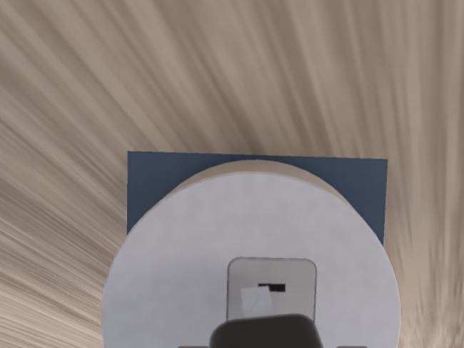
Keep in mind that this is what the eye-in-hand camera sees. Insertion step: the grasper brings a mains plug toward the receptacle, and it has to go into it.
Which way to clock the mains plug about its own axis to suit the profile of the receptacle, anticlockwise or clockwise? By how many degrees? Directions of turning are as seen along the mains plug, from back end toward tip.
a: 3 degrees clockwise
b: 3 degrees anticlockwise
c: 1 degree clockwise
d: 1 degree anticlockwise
a

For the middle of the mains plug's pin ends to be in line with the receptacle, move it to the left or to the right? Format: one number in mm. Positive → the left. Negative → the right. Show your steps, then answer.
Tip at (254, 313), receptacle at (270, 311)
Gap along the axis ≈ 7.6 mm
Pushed straight in, it lands at (255, 297)
Its miss has a component of 15.4 px to the left
Scale that way ≈ 3.92 px/mm
Offset = 15.4 / 3.92 = 3.9 mm
=> -3.9

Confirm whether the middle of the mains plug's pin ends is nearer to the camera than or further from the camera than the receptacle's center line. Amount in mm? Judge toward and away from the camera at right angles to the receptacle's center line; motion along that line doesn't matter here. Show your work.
Tip at (254, 313), receptacle at (270, 311)
Gap along the axis ≈ 7.6 mm
Pushed straight in, it lands at (255, 297)
Its miss has a component of 14.5 px nearer to the camera
Scale that way ≈ 3.8 px/mm
Offset = 14.5 / 3.8 = 3.8 mm
=> Nearer, 3.8 mm

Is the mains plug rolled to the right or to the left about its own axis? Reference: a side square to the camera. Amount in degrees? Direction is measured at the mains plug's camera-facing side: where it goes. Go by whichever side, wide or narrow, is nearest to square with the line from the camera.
Right, 6 degrees

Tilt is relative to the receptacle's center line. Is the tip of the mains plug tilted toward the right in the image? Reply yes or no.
no

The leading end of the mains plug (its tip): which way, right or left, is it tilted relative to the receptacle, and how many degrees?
Left, 7°

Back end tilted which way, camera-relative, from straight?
Away from the camera.

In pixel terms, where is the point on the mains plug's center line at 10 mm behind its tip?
(259, 345)

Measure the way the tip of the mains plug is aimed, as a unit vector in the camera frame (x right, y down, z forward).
[-0.14, -0.22, 0.96]
